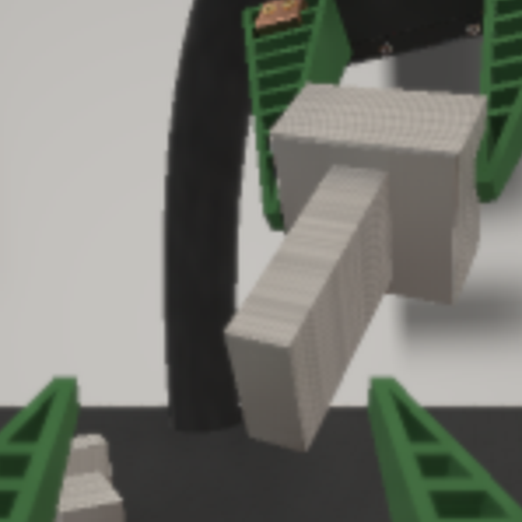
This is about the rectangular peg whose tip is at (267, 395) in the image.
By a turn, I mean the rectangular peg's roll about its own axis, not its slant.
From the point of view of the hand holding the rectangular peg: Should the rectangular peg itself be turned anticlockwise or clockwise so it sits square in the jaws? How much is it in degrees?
Clockwise, 12.4°

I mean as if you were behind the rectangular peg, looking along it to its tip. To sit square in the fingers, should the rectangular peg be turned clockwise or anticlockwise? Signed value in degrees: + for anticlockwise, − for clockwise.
-12.4

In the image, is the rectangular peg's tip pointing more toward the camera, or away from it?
Toward

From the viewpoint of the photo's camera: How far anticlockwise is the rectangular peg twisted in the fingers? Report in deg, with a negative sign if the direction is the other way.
-12.4
